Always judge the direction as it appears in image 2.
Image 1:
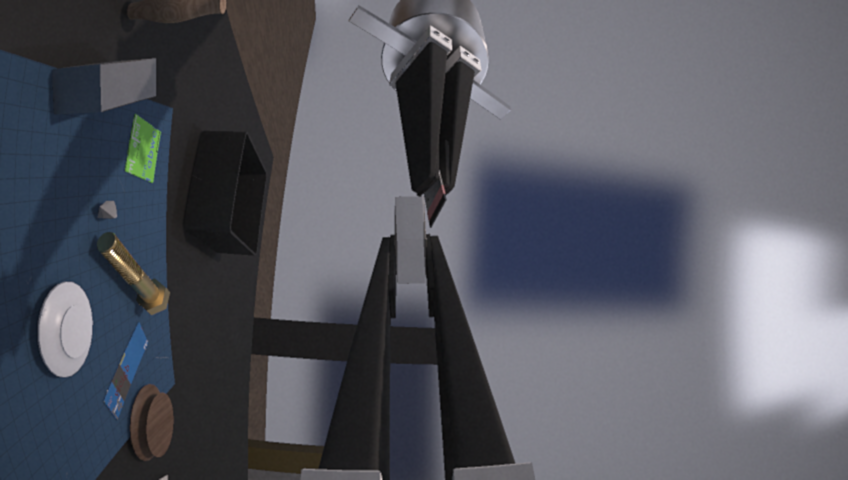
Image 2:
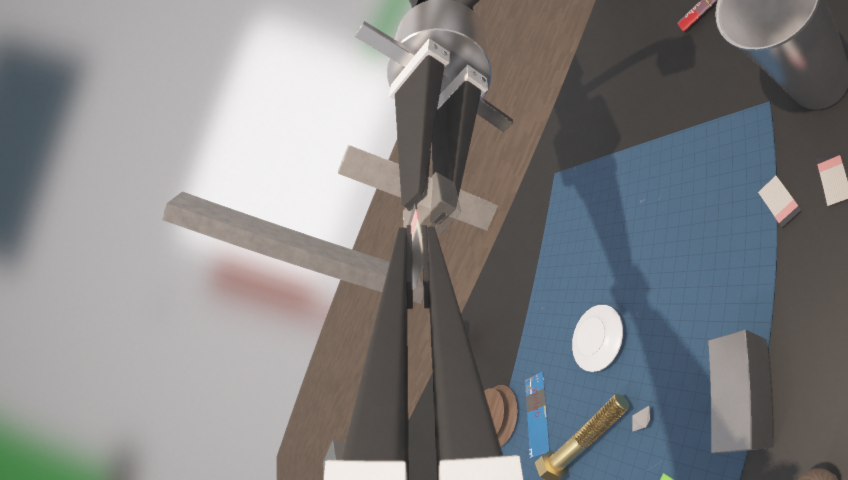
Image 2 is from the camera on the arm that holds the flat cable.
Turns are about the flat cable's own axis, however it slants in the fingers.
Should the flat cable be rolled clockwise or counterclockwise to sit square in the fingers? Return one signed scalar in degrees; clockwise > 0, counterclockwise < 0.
-15

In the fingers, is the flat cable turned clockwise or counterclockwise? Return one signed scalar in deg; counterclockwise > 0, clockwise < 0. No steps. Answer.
-15
